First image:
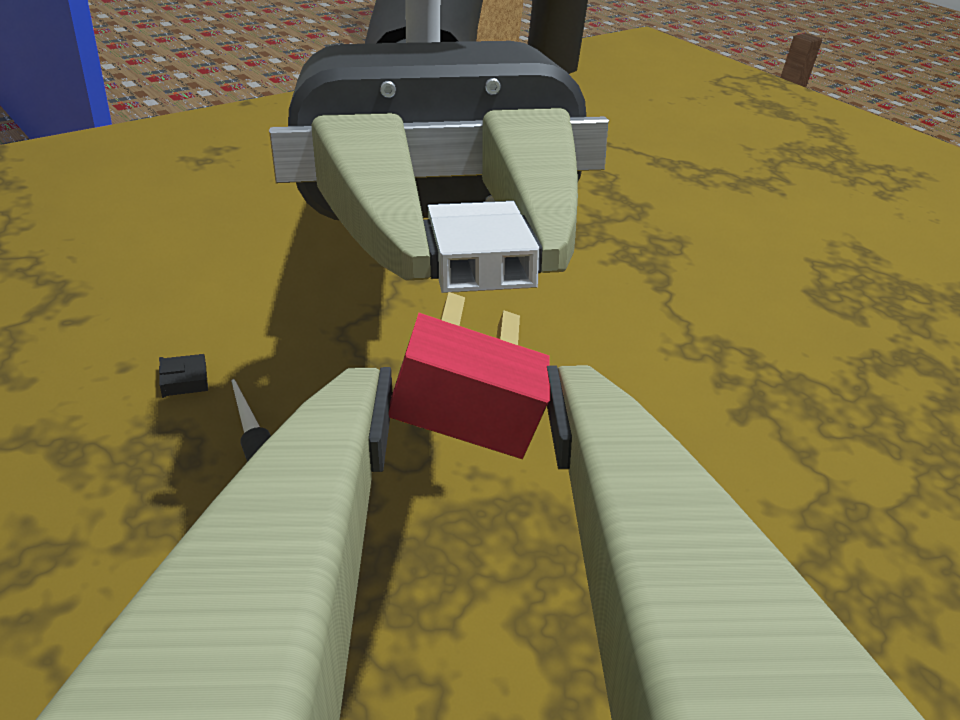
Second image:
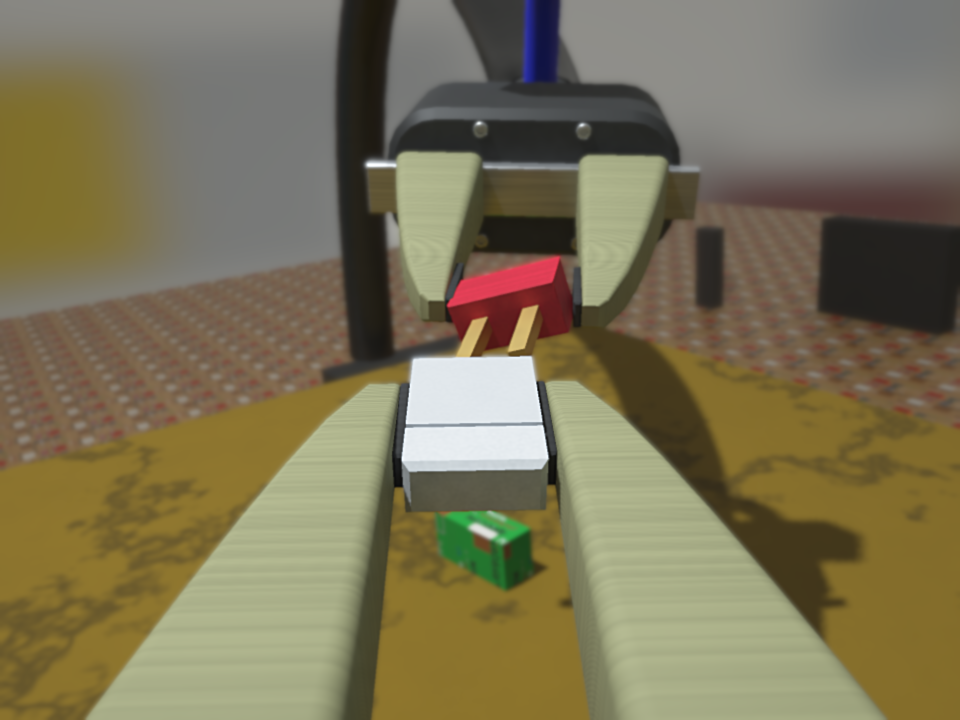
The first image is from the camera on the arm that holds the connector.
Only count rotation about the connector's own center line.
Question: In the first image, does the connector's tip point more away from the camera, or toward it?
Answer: Away
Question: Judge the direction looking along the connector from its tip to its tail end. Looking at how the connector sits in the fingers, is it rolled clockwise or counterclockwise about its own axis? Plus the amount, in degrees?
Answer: Counterclockwise, 18°
